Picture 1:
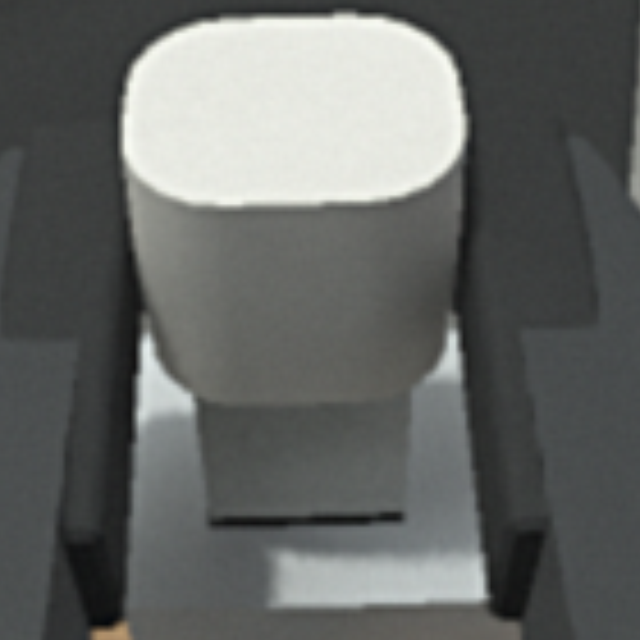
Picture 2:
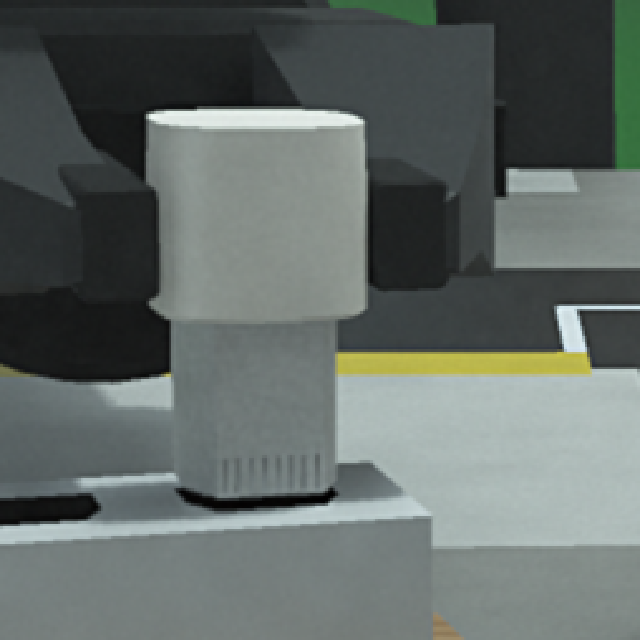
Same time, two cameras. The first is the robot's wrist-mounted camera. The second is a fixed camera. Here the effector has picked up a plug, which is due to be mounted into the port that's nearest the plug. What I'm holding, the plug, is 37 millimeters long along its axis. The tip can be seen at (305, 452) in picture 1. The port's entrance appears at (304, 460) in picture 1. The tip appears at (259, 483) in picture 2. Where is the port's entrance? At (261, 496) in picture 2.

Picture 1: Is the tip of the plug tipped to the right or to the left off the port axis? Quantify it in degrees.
0 deg
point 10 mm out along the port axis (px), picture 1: (302, 385)
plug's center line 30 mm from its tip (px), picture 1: (295, 182)
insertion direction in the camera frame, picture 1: [0.00, 0.67, 0.74]
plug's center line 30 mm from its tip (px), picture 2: (256, 185)
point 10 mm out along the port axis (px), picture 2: (259, 398)
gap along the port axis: 1 mm
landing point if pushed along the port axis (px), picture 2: (259, 496)
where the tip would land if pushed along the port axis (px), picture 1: (305, 461)
